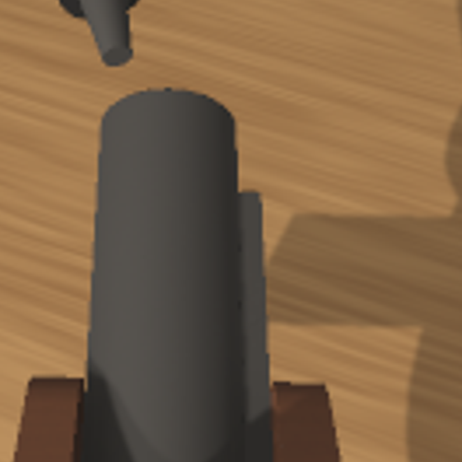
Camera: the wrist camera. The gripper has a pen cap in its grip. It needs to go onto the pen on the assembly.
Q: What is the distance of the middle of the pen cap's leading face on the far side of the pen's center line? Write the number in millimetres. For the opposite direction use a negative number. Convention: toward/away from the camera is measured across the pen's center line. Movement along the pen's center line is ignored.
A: +11.8
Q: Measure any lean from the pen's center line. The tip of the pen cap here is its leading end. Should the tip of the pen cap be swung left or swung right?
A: It should be swung left.
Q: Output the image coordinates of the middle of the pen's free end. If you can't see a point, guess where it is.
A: (117, 56)
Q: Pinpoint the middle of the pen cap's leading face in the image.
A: (168, 125)
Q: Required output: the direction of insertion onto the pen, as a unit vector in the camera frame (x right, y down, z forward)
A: [-0.19, -0.69, 0.70]
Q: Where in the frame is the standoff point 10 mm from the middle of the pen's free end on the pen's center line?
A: (135, 132)
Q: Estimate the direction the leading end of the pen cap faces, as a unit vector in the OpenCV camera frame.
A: [0.03, -0.74, 0.67]
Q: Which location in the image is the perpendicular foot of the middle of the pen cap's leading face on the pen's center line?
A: (120, 69)
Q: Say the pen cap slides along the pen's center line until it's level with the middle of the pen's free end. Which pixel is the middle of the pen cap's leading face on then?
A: (165, 113)
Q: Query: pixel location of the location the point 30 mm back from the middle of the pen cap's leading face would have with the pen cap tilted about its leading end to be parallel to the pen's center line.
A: (234, 379)
